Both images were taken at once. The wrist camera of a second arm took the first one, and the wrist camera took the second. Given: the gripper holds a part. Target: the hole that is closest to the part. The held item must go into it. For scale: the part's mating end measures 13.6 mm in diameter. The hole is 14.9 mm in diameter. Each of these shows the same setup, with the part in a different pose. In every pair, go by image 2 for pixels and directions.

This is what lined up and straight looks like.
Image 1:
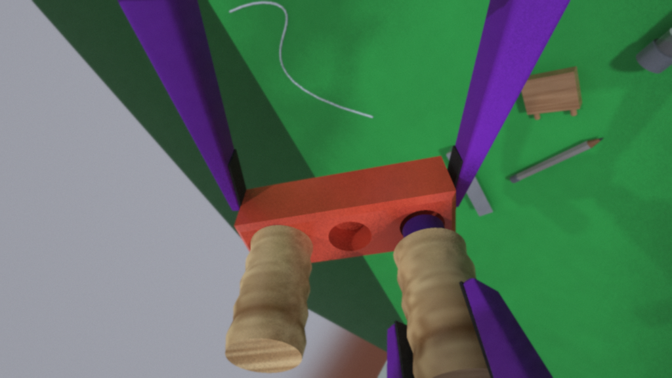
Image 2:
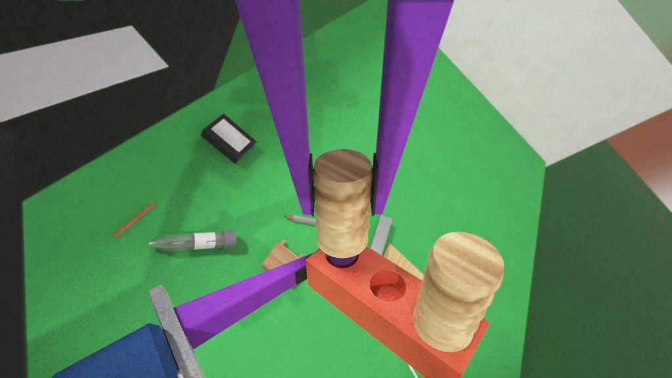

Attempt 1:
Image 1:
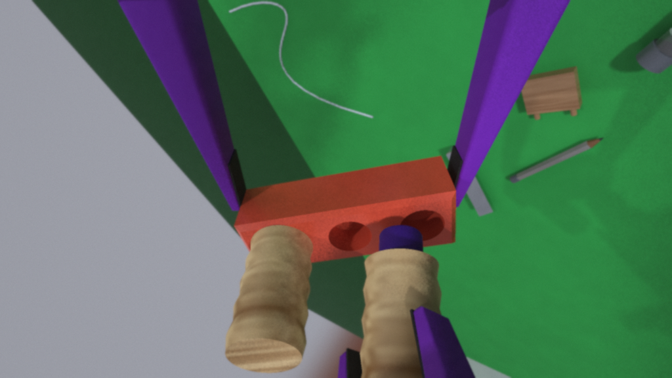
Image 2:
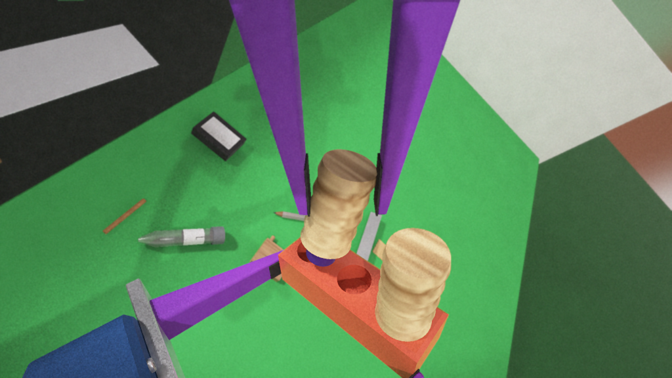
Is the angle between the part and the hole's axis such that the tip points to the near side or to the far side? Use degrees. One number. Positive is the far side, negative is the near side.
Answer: -2
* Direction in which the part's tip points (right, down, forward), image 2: [-0.24, 0.78, 0.58]

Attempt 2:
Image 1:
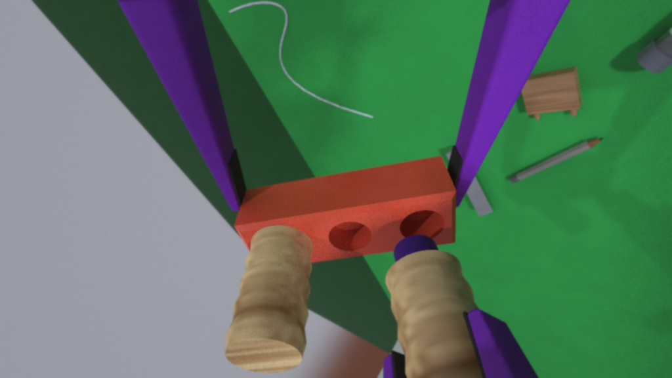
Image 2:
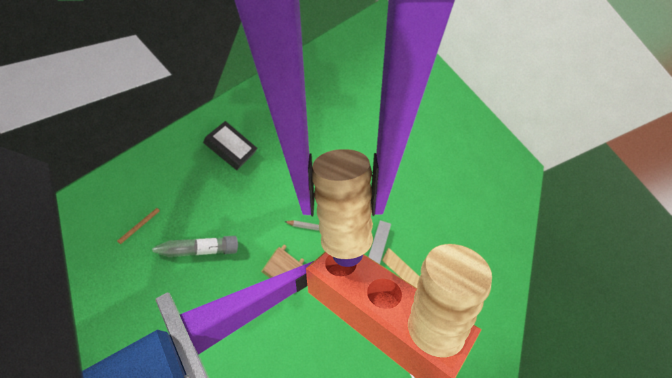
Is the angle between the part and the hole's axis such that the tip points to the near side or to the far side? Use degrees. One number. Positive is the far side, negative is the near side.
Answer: -2
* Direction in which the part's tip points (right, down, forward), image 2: [0.07, 0.79, 0.61]
